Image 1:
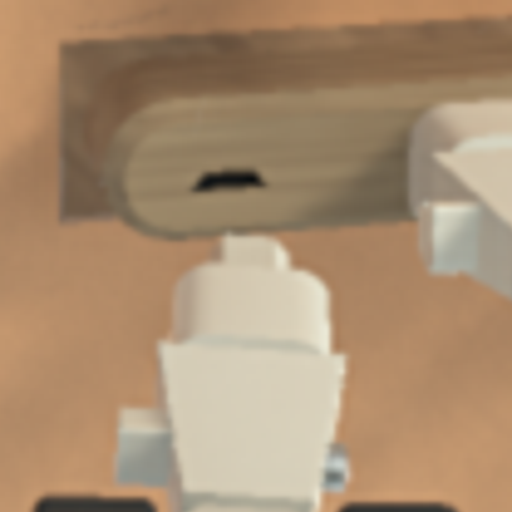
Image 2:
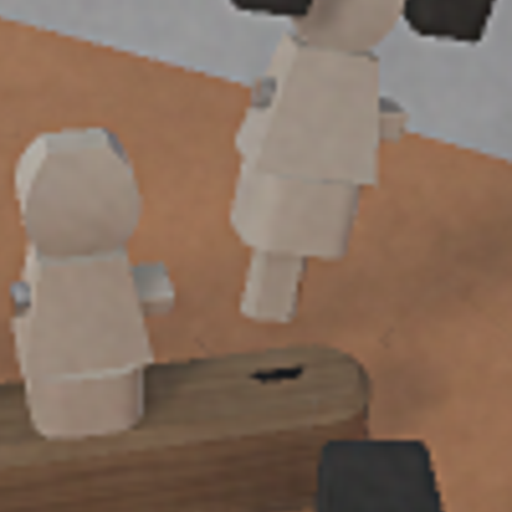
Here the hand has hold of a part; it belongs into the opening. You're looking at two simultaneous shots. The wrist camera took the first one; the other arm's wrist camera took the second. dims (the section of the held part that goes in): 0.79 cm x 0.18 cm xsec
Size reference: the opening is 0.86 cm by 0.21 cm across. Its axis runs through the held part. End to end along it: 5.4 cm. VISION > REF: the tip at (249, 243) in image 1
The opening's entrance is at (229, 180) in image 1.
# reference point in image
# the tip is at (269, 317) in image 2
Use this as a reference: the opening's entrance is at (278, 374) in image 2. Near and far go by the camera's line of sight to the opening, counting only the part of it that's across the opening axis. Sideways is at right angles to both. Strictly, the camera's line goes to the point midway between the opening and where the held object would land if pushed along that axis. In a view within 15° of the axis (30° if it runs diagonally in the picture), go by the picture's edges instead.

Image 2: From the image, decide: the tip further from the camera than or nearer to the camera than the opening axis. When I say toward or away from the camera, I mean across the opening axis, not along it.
Further
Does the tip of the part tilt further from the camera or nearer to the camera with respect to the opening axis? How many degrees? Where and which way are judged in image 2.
Nearer, 18°
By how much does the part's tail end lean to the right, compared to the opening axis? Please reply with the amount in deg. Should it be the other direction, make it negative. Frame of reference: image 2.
8
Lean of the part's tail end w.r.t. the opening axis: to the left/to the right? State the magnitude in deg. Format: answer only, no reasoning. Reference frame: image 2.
Right, 8°
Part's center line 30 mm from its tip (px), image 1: (246, 452)
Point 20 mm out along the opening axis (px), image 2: (287, 260)
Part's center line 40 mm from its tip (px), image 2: (333, 34)
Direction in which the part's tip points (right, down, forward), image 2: [-0.17, 0.92, 0.35]
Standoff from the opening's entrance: 6.8 mm
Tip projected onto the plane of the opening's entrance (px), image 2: (266, 354)
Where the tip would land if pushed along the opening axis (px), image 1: (234, 217)
